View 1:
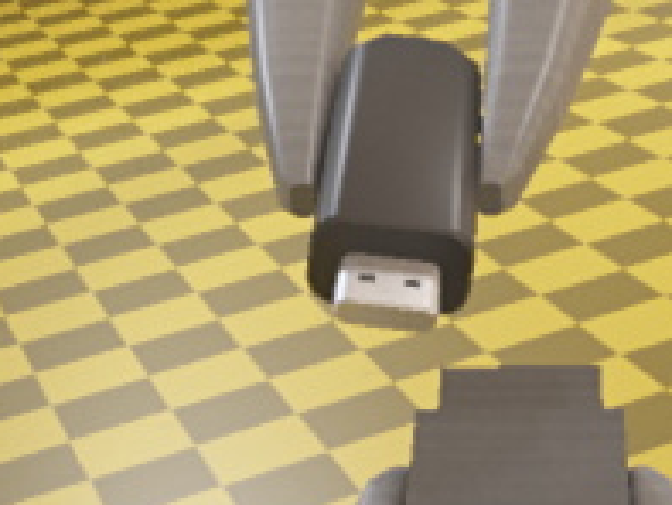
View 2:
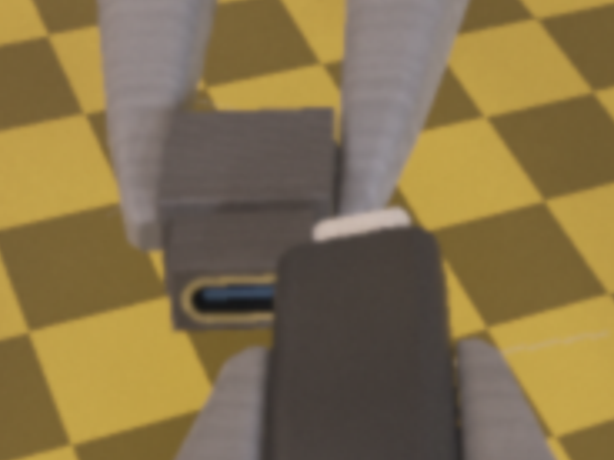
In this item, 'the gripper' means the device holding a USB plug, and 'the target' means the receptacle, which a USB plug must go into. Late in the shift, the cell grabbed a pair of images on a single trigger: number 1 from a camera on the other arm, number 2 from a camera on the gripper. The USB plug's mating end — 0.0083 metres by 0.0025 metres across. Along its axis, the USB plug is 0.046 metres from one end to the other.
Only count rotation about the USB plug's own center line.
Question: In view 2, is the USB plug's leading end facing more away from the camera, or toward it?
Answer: Away

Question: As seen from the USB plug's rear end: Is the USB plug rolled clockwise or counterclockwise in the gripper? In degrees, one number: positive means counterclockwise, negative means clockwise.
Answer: 9

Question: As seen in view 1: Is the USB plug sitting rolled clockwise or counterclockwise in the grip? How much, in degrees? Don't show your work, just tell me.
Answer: Clockwise, 9°
